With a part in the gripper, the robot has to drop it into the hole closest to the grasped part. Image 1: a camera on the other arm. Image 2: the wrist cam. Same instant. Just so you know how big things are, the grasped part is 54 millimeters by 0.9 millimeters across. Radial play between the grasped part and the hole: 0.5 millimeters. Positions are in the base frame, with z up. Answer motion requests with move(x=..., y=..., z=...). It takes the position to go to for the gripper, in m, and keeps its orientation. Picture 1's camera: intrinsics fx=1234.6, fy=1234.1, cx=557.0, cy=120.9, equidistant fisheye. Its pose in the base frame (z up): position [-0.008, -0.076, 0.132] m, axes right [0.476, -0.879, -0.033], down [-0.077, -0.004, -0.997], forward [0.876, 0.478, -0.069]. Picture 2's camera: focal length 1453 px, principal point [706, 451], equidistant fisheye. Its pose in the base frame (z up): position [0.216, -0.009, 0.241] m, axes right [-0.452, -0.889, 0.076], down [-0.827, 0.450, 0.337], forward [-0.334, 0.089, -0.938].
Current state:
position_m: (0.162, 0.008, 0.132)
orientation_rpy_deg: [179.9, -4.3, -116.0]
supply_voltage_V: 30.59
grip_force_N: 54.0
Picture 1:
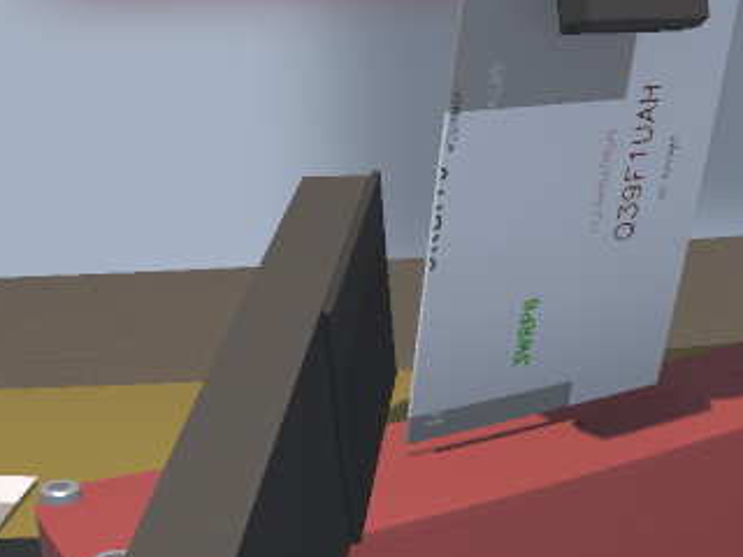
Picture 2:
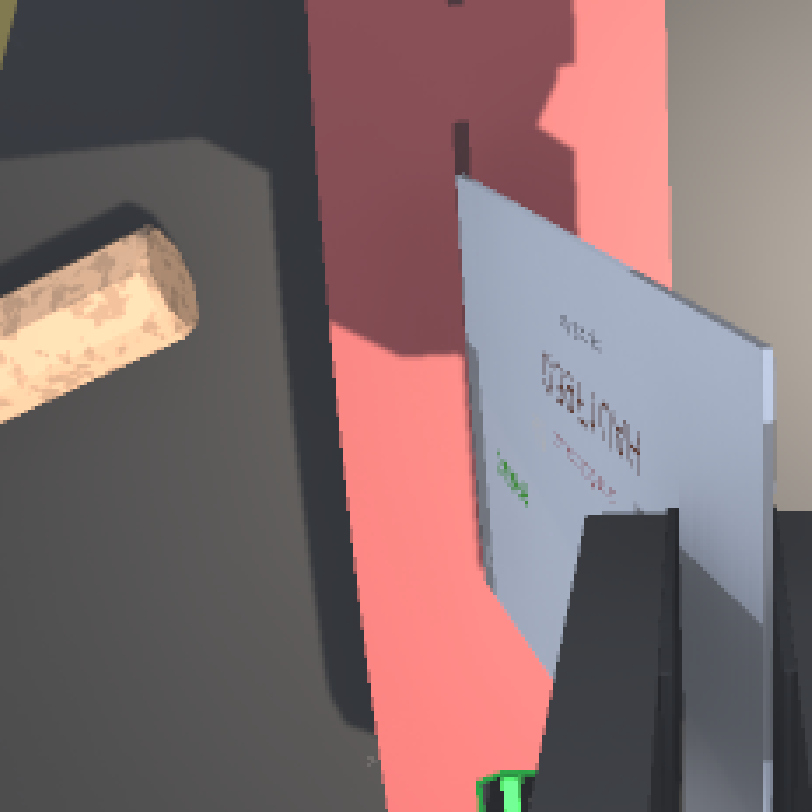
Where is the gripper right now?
(0.162, 0.008, 0.132)
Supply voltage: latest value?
30.59 V
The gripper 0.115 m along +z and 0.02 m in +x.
move(x=0.182, y=0.008, z=0.247)
